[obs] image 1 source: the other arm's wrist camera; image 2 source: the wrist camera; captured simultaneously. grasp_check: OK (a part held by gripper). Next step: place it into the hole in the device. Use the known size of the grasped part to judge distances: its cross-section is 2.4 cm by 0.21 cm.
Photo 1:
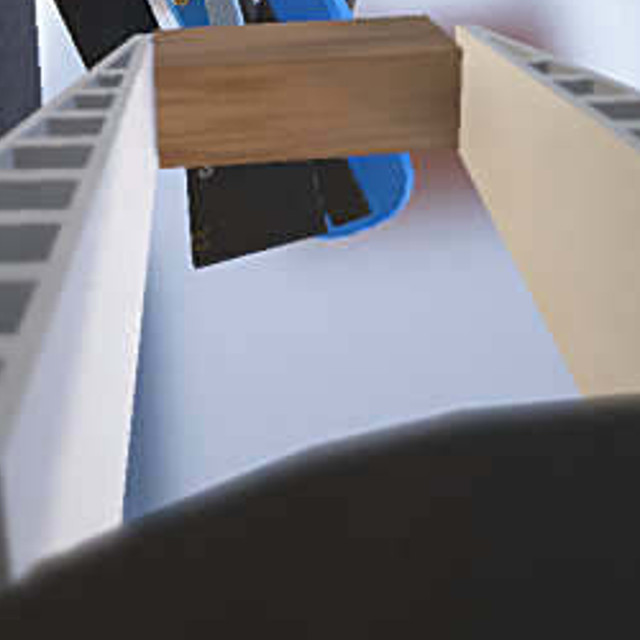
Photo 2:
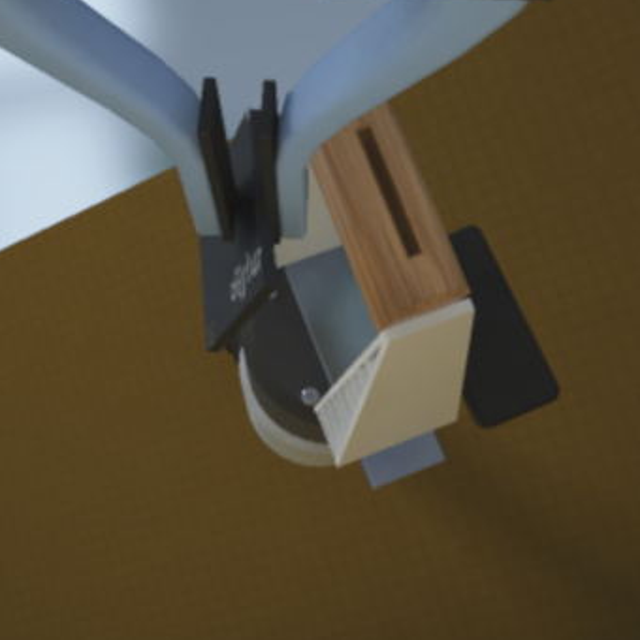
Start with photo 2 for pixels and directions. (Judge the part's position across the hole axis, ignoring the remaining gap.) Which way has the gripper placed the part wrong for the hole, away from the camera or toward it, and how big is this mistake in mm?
Toward the camera, 23 mm.

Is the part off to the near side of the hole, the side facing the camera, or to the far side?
near

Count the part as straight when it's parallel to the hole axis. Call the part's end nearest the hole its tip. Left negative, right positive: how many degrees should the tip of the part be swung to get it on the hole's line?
14.0°

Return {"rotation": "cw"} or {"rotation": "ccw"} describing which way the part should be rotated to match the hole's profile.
{"rotation": "ccw"}

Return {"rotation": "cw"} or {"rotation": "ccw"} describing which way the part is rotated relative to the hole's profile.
{"rotation": "cw"}

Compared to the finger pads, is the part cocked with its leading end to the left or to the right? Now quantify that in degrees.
19.9° left

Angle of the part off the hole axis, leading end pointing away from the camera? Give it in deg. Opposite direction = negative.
-9.1

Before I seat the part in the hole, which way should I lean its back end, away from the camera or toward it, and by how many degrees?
Toward the camera, by 9.1 degrees.

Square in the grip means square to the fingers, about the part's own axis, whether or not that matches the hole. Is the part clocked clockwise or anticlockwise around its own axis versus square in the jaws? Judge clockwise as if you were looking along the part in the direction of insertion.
anticlockwise
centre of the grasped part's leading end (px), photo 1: (260, 248)
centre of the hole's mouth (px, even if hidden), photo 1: (294, 60)
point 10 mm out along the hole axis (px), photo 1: (283, 37)
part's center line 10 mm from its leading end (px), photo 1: (253, 201)
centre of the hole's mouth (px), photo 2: (390, 190)
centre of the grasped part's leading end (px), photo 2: (208, 280)
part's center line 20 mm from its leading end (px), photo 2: (238, 233)
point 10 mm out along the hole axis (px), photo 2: (401, 167)
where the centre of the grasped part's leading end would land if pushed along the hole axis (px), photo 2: (209, 286)
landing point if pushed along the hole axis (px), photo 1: (263, 263)
